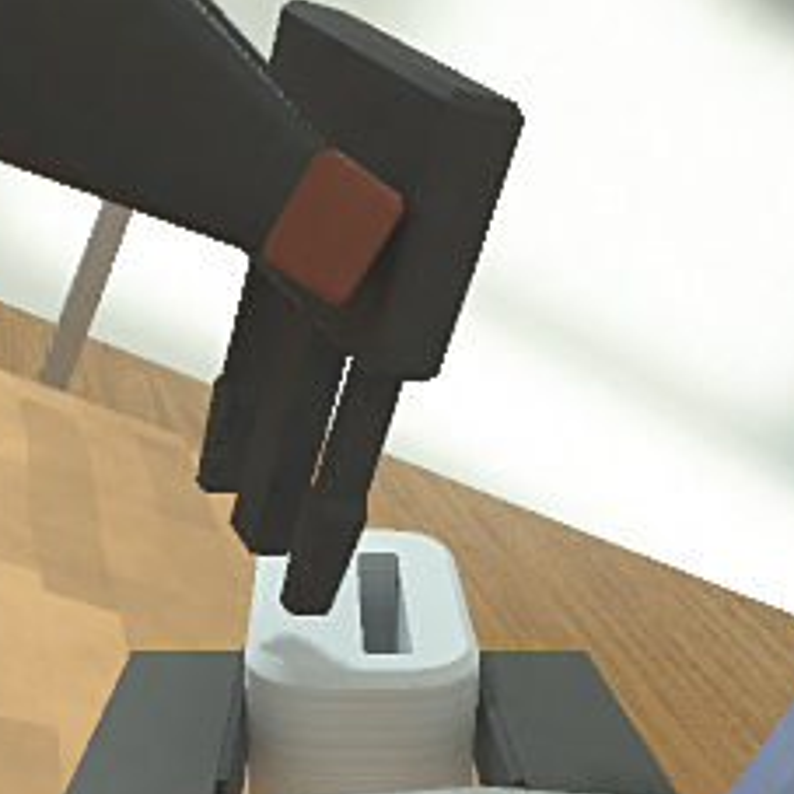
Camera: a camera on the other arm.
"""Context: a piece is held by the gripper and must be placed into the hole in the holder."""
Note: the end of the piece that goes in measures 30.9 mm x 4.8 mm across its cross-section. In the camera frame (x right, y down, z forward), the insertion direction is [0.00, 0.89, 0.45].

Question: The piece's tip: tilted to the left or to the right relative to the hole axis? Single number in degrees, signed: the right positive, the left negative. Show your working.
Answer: Tip at (258, 542)
30 mm back along its center line: (334, 268)
If it were straight, that would be at (251, 247)
The difference has a component of 84.4 px to the right
At about 10.47 px/mm, that's 84.4 / 10.47 = 8.1 mm
Its tail end leans asin(8.1 / 30) = 16° that way, so its tip points to the left
Answer: -16
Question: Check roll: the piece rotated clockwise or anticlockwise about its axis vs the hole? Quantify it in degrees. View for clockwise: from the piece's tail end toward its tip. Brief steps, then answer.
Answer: Across its tip, its midline runs from (238, 542) to (278, 543)
Matched to the hole, that would run from (236, 537) to (280, 548)
So it's rolled about 26° anticlockwise
Answer: 26 degrees anticlockwise
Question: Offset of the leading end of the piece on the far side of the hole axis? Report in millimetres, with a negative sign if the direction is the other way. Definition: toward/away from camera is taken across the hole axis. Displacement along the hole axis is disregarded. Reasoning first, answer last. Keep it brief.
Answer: Tip at (258, 542), hole at (381, 598)
Gap along the axis ≈ 10.2 mm
Pushed straight in, it lands at (260, 629)
Its miss has a component of 30.9 px nearer to the camera
Scale that way ≈ 3.39 px/mm
Offset = 30.9 / 3.39 = 9.1 mm
Answer: -9.1
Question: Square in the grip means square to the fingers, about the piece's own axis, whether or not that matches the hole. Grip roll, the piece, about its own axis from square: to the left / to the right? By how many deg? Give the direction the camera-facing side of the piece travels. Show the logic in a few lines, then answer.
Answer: Across its tip, its midline runs from (238, 542) to (278, 543)
Square in the fingers, that would run from (236, 537) to (280, 548)
So it's rolled about 27° to the right
Answer: 27 degrees right
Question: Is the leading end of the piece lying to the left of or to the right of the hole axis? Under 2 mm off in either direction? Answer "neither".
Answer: left
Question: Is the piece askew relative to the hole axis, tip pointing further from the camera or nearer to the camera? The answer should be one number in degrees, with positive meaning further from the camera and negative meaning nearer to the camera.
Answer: 8
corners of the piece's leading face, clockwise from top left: (194, 479), (232, 481), (331, 614), (289, 615)
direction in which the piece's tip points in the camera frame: [-0.27, 0.79, 0.55]
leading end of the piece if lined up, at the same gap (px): (383, 515)
